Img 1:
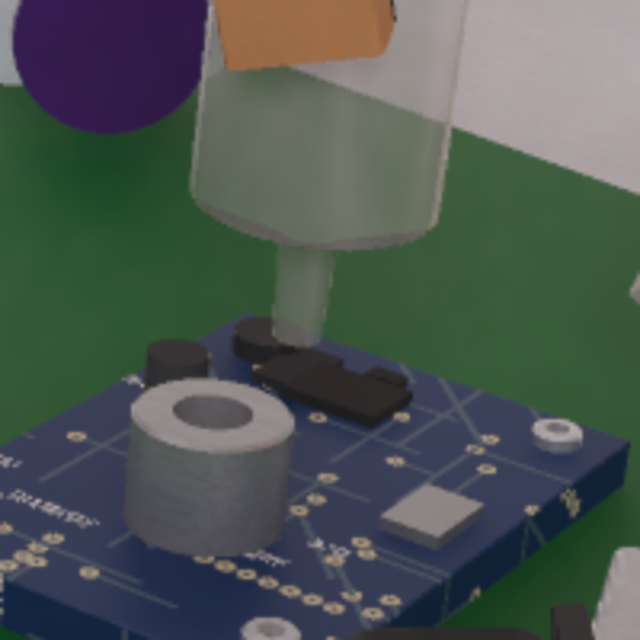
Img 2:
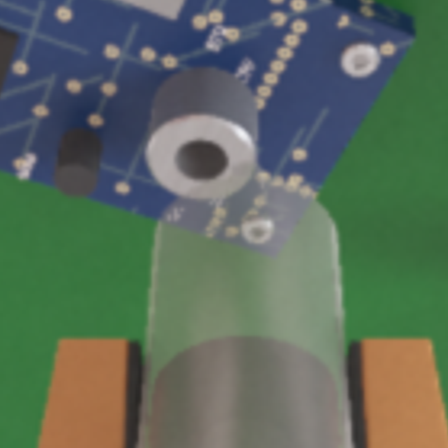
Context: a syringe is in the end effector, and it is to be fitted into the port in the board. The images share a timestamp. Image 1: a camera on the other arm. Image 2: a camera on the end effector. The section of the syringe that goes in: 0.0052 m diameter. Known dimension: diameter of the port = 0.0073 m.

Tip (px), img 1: (296, 336)
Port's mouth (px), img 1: (213, 412)
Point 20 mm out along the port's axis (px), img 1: (232, 203)
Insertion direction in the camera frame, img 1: [-0.08, 0.89, 0.44]
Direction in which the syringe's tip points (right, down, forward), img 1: [-0.10, 0.88, 0.46]
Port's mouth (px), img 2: (201, 160)
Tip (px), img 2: (246, 174)
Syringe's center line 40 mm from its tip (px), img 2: (245, 431)
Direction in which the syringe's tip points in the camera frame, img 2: [0.00, -0.73, 0.69]
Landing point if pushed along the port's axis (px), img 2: (248, 117)
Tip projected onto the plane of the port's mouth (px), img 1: (284, 454)

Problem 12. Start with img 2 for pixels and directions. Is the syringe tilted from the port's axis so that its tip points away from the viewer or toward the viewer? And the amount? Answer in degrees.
Away, 1°

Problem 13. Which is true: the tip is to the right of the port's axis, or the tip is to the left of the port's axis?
Right

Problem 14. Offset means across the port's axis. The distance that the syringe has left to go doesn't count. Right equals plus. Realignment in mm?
-5.8 mm

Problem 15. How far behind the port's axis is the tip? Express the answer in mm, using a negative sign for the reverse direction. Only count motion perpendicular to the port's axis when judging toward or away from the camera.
-7.8

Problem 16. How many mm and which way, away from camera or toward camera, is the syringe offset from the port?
7.8 mm toward the camera.
